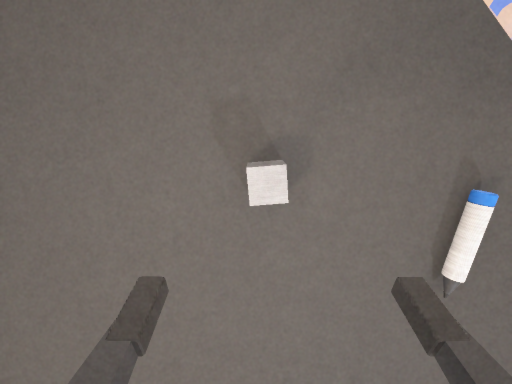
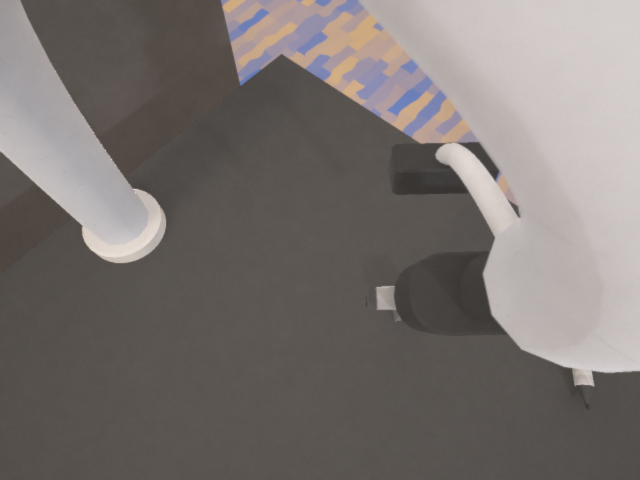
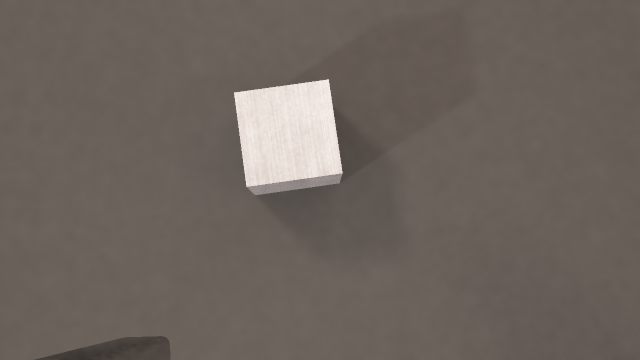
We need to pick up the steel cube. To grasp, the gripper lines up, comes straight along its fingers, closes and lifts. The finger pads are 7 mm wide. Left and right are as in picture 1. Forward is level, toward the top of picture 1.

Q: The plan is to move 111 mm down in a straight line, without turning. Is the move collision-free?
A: No.
